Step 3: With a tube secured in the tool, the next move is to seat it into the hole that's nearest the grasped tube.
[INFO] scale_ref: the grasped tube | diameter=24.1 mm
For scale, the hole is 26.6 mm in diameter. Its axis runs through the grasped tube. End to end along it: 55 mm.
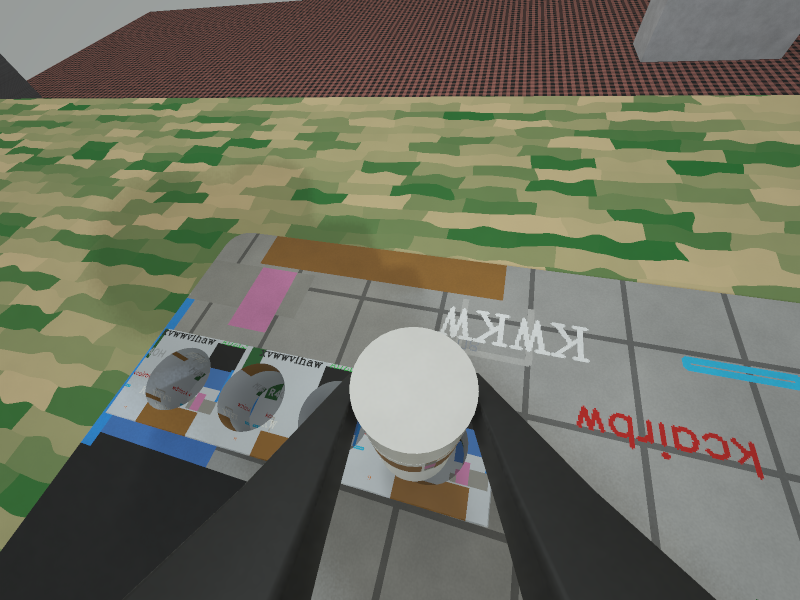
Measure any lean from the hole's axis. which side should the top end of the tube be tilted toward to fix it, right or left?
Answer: left
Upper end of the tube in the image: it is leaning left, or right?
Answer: right
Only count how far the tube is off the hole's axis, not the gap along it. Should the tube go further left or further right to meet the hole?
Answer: right
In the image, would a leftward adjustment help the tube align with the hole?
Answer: No
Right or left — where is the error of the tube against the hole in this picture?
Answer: Left
